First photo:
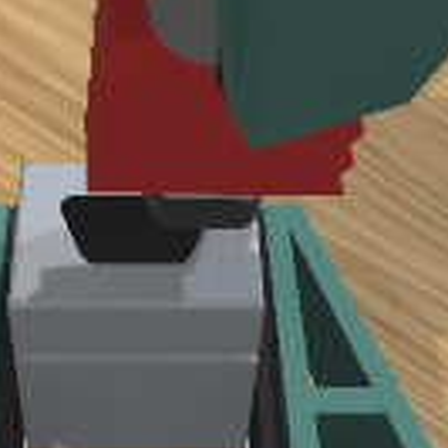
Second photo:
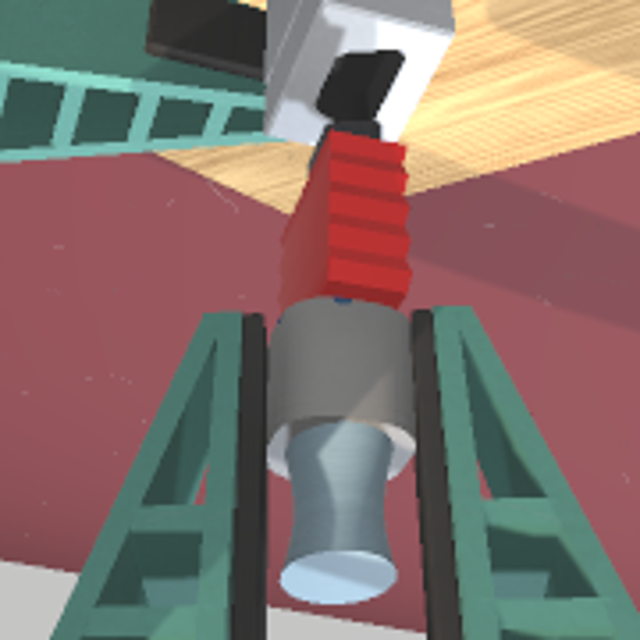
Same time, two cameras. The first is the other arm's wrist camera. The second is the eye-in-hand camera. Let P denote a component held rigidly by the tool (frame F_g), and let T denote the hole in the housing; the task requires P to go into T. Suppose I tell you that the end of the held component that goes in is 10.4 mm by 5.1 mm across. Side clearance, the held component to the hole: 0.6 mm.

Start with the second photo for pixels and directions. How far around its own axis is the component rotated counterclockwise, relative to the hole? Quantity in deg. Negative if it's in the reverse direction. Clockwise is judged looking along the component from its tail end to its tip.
+3
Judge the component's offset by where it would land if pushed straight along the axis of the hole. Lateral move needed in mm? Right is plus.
1.7 mm
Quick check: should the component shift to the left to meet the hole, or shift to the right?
It should shift to the right.
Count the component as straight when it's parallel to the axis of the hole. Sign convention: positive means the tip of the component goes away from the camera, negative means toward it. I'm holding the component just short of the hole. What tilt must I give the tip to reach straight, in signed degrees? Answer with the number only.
4
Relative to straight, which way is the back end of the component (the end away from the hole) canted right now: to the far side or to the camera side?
Far side
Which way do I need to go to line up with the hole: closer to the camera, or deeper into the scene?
Closer to the camera.
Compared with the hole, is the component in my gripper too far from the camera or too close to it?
It's too far from the camera.
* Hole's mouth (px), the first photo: (136,228)
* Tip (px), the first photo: (202,200)
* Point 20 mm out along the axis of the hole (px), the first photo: (136,44)
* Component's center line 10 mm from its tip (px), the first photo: (220,112)
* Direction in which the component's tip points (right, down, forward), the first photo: [-0.08, 0.73, 0.68]
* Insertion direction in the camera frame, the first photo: [0.00, 0.73, 0.68]
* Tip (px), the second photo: (341,148)
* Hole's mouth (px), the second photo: (356,88)
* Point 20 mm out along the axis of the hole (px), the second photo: (364,253)
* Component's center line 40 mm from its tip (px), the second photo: (338,564)
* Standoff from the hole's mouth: 3.4 mm
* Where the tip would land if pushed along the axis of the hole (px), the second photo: (340,122)
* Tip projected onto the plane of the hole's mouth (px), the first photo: (200,228)
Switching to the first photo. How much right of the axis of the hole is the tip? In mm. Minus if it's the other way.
+4.8
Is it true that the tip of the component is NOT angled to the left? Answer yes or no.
no
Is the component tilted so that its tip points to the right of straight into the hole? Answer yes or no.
no
